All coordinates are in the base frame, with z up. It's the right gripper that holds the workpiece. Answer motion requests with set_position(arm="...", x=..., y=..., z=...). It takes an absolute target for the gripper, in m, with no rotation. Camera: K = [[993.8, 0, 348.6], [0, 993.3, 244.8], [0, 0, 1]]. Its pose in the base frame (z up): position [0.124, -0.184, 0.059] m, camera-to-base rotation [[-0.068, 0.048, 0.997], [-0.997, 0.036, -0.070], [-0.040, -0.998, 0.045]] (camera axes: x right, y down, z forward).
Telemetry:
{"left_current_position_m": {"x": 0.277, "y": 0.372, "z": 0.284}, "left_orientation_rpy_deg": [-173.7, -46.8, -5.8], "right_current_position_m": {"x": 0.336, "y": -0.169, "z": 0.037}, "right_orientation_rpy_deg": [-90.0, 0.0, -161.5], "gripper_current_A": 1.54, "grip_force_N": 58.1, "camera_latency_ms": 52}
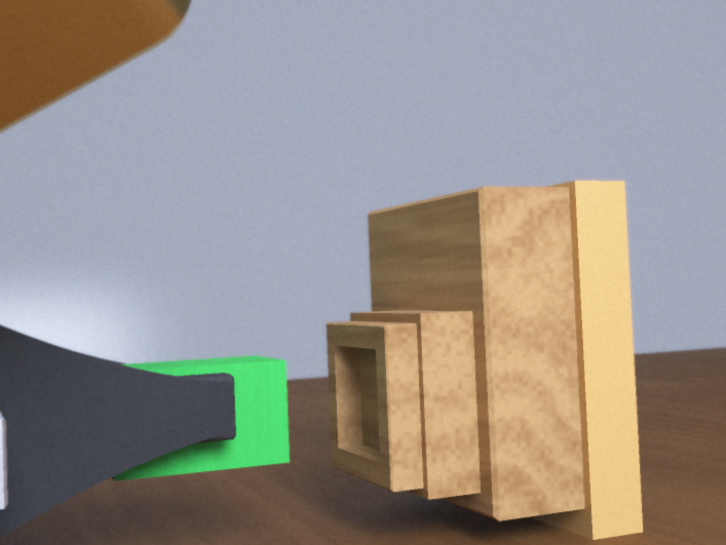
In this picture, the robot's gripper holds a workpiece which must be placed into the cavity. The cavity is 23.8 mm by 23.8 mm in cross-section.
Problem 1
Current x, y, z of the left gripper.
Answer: {"x": 0.277, "y": 0.372, "z": 0.284}
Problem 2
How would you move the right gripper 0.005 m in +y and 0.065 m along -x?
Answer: set_position(arm="right", x=0.271, y=-0.164, z=0.037)
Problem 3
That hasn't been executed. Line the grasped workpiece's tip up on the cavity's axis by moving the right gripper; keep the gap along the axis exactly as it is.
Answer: set_position(arm="right", x=0.335, y=-0.169, z=0.037)
